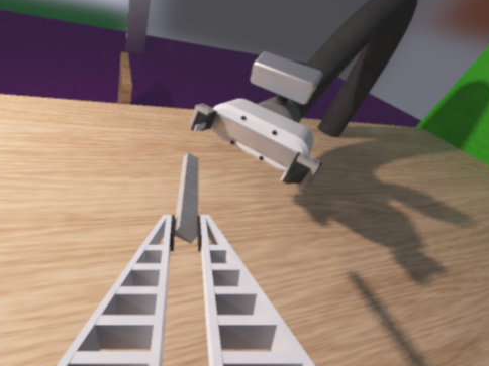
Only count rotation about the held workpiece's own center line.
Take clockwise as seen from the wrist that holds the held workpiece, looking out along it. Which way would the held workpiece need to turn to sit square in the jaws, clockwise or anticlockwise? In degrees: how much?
31° anticlockwise

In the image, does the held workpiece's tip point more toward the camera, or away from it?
away
